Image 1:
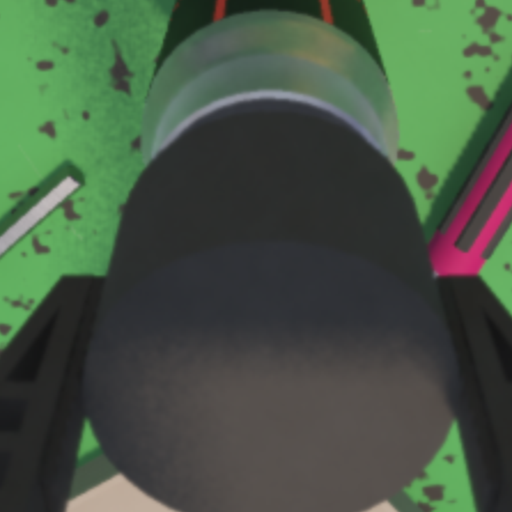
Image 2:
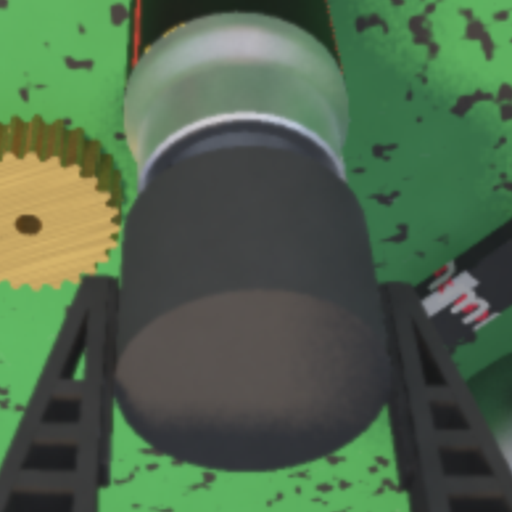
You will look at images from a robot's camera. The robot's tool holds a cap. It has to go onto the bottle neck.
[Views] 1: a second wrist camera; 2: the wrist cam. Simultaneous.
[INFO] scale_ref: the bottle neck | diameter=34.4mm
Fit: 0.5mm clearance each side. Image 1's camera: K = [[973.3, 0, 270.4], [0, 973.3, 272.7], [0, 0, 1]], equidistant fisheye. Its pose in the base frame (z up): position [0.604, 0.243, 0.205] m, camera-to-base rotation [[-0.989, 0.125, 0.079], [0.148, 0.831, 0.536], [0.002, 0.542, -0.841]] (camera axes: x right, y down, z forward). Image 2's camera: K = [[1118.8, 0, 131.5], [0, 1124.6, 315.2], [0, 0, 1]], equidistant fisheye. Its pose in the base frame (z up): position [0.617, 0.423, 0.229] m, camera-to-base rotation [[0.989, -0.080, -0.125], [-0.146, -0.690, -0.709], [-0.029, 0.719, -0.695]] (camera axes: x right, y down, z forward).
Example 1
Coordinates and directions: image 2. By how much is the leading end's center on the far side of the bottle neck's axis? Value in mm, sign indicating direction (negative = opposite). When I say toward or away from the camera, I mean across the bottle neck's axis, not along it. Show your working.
Image 2: leading end at [245, 242], bottle neck at [242, 202]
Image 1: leading end at [270, 250], bottle neck at [270, 211]
Let g be the gap along the axis, d the offset away from image 2's camera, and s the offset to the right in image 2
s ≈ 0.0 mm
In image 2 it looks 6.3 mm out along the axis: 0.65 g + 0.76 d = 6.3
In image 1 it looks 4.8 mm out along the axis: 0.49 g - 0.87 d + 0.1 s = 4.8
Solving: g = 9.7 mm, d = 0.0 mm
=> 0.0
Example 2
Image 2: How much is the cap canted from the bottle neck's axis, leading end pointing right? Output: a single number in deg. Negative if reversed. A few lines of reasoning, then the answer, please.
Leading end at [245, 242]
20 mm back along its center line: [250, 338]
If it were straight, that would be at [251, 338]
The difference has a component of 0.4 px left
At about 7.02 px/mm, that's 0.4 / 7.02 = 0.1 mm
Its tail end leans asin(0.1 / 20) = 0° that way
=> 0
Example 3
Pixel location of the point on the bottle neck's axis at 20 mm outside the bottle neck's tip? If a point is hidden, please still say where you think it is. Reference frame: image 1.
[270, 295]
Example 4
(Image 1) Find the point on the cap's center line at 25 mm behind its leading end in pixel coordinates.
[271, 375]
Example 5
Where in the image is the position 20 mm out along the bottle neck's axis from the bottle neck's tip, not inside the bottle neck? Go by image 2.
[248, 289]
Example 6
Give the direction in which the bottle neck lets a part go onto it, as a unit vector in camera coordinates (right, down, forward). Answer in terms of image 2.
[0.03, -0.72, 0.69]
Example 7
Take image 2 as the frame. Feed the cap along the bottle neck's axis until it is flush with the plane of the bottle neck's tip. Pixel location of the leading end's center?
[242, 201]
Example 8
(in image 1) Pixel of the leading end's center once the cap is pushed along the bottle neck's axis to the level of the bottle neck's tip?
[270, 211]
